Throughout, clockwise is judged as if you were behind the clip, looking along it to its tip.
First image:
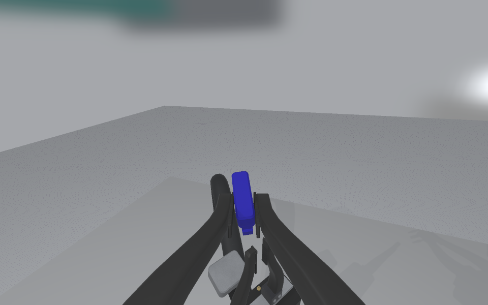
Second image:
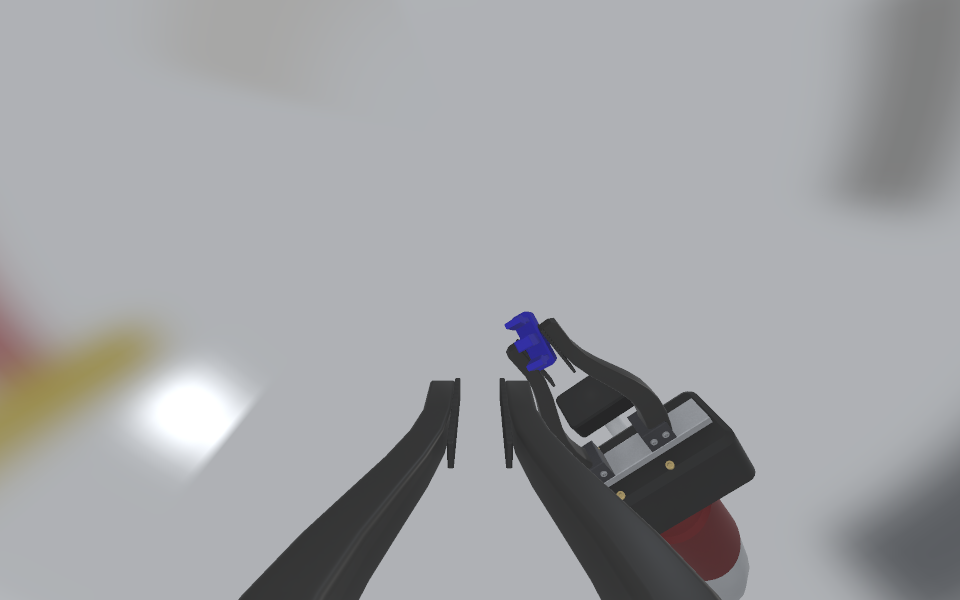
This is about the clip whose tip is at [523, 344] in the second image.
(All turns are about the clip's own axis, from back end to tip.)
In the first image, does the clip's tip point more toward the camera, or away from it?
Away
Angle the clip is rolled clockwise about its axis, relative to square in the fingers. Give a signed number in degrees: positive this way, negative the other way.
-8
